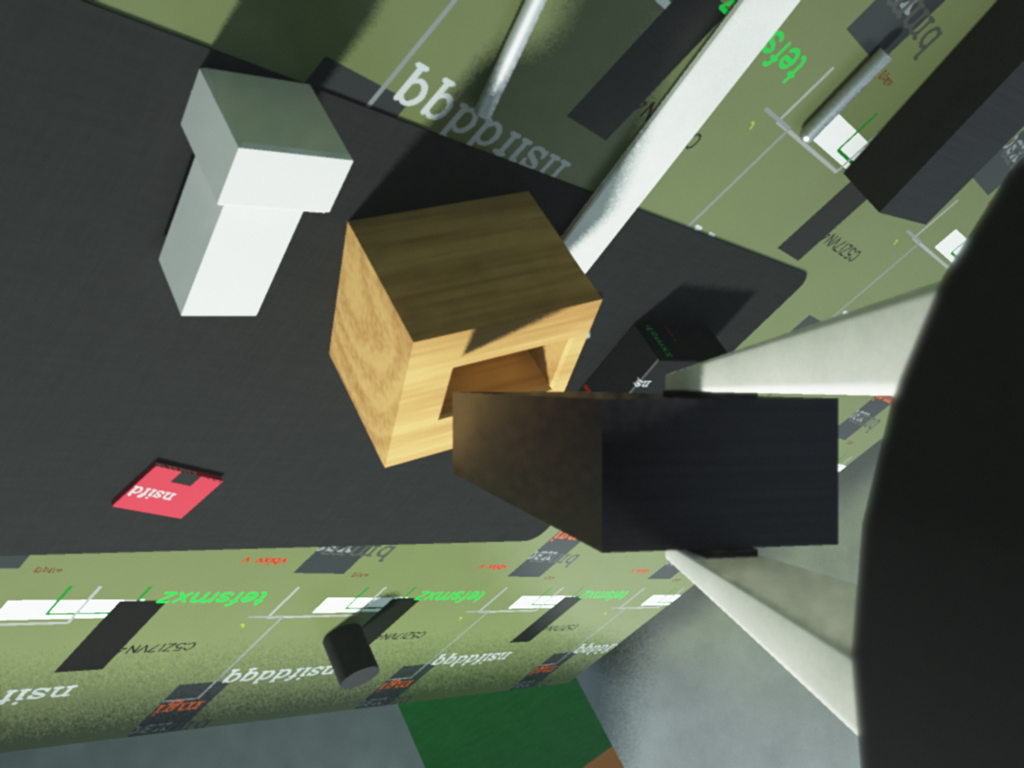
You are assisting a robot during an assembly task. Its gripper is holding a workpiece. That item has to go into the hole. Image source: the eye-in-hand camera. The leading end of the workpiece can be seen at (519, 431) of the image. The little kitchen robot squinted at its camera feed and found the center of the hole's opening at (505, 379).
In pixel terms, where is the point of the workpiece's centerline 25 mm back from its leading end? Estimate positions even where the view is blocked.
(539, 436)

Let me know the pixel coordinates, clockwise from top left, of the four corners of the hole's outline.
(454, 369), (570, 340), (551, 388), (441, 417)

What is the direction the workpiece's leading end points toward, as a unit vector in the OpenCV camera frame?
[-0.21, 0.00, 0.98]

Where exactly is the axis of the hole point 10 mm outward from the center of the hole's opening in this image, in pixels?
(519, 403)

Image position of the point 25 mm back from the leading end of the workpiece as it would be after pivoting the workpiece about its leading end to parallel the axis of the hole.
(558, 499)

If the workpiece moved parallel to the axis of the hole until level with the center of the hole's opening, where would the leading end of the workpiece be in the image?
(487, 376)

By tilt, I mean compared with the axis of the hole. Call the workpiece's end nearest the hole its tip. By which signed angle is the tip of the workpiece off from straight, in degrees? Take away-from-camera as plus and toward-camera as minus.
+54°

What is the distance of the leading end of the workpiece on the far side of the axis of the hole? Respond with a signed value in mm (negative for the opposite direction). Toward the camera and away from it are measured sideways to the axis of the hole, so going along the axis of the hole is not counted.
-8

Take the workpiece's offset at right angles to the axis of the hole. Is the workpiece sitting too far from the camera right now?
No

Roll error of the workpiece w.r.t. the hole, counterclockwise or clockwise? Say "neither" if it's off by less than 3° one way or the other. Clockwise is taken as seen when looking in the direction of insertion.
Clockwise

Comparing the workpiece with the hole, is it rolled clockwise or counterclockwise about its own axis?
Clockwise
